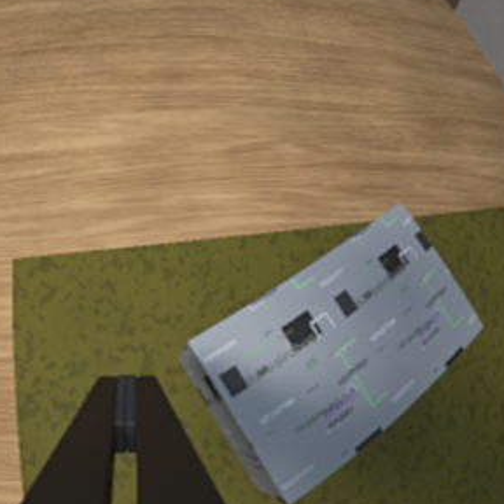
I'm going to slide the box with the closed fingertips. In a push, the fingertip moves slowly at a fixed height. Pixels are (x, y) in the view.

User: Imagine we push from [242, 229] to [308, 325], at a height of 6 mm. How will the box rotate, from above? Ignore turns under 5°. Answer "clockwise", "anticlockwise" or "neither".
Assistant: neither

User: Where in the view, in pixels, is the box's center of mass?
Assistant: [340, 346]

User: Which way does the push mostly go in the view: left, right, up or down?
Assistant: down
